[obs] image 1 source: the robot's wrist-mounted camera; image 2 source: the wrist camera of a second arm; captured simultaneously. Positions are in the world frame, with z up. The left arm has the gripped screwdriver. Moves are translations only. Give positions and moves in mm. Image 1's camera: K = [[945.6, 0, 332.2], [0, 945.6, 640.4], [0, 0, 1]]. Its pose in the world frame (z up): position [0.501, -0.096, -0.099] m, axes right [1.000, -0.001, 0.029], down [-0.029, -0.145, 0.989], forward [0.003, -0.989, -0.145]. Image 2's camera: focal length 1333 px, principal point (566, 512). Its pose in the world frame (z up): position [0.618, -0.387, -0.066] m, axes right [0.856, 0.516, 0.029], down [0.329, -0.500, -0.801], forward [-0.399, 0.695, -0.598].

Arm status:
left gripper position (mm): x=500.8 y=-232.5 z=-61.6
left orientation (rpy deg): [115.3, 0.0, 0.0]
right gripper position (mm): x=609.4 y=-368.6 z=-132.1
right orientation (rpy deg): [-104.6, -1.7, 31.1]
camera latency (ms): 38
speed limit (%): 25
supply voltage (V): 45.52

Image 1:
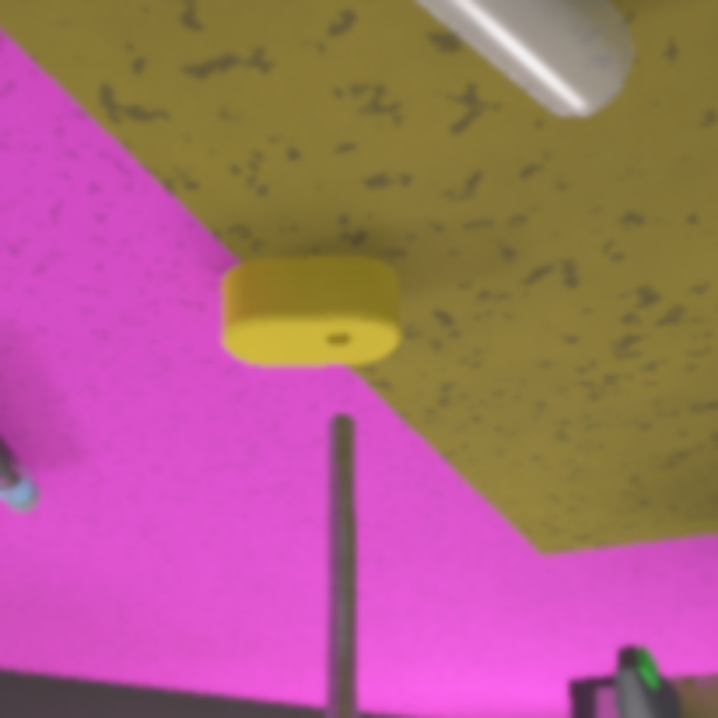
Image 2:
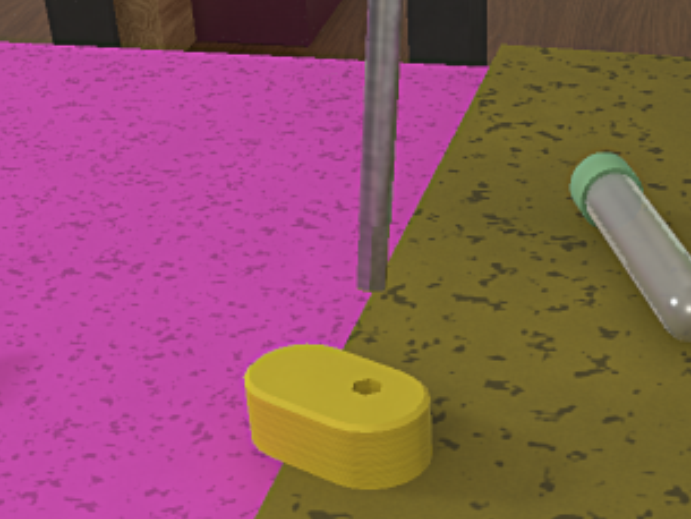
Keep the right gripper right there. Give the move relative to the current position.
x=0.0 y=0.0 z=0.0
